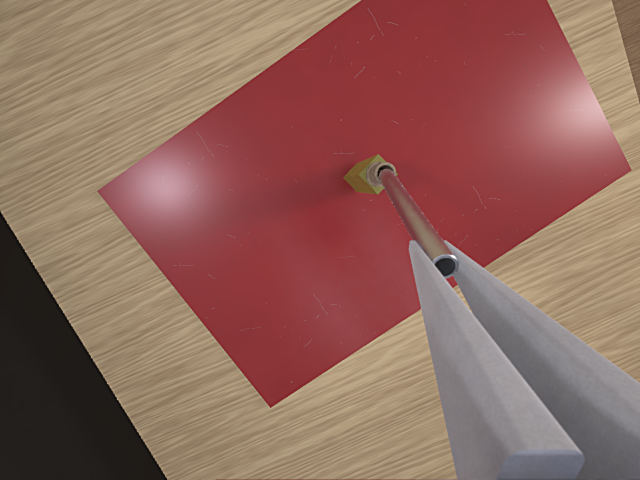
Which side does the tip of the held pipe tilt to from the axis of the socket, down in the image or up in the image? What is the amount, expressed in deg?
17 degrees up
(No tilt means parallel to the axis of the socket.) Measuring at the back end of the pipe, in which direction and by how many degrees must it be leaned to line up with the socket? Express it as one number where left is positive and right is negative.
-3°
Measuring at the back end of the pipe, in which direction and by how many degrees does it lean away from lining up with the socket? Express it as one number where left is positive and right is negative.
+3°
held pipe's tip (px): [386, 176]
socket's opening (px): [385, 173]
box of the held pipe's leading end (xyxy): [378, 168, 393, 183]
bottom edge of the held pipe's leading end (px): [385, 183]
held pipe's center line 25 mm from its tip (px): [392, 186]
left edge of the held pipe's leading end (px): [378, 176]
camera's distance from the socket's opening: 26.1 cm
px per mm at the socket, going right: 1.3
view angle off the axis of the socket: 13 degrees
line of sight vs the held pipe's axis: 19 degrees
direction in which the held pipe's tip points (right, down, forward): [0.00, -0.44, 0.90]
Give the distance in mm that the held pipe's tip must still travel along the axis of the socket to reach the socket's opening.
Can't tell exactly when looking along the axis: probably 0 to 26 mm. A side view would settle it.
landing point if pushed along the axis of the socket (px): [385, 176]
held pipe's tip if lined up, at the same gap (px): [386, 173]
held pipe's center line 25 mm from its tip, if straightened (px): [395, 175]
